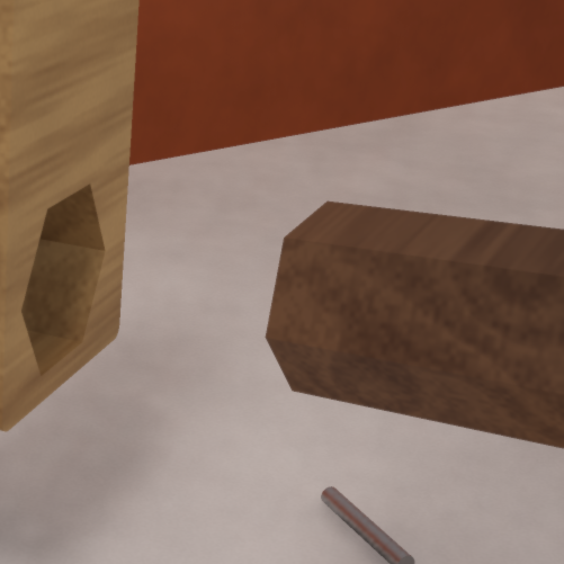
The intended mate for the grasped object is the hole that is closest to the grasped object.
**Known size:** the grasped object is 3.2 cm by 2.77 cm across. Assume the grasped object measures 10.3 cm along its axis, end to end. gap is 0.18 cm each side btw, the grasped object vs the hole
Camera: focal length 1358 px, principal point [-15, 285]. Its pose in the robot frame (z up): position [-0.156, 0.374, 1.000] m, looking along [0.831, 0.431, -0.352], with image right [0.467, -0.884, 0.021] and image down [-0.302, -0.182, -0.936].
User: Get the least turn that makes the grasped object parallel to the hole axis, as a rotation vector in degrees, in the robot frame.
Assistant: [5, 0, 10]
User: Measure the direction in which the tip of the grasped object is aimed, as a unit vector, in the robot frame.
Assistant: [0.18, 0.98, -0.09]
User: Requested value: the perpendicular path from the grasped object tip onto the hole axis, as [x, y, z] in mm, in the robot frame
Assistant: [-0.2, 0.0, -5.4]
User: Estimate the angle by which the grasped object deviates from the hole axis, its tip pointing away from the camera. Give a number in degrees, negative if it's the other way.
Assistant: 11
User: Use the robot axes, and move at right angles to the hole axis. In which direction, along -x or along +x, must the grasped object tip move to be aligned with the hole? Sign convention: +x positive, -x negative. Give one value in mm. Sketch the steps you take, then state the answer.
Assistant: Move down in the image ≈ 5.1 mm, along [-0.36, 0.00, -0.93]
Move farther from the camera ≈ 1.7 mm, along [0.93, 0.00, -0.36]
x: 5.1 × -0.36 + 1.7 × 0.93 = -0.3 mm
So: -0.3
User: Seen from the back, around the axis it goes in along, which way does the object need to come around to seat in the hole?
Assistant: Clockwise
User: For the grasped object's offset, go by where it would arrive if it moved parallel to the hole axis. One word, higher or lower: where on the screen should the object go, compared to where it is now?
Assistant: lower
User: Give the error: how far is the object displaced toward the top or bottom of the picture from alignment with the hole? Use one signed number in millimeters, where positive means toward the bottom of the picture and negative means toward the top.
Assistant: -5.1 mm
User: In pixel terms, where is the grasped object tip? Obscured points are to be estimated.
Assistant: [309, 296]
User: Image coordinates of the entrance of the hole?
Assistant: [65, 279]
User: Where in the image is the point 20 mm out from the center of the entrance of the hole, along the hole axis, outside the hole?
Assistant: [170, 299]
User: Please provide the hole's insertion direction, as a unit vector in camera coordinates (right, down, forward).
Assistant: [-0.88, -0.18, 0.43]
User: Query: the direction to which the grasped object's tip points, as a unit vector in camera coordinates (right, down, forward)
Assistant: [-0.79, -0.15, 0.60]
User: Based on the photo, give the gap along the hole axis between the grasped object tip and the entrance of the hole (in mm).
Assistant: 44.0 mm
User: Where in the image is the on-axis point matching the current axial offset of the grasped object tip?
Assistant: [305, 326]
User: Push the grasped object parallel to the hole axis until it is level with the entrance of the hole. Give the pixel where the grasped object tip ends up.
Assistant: [67, 250]
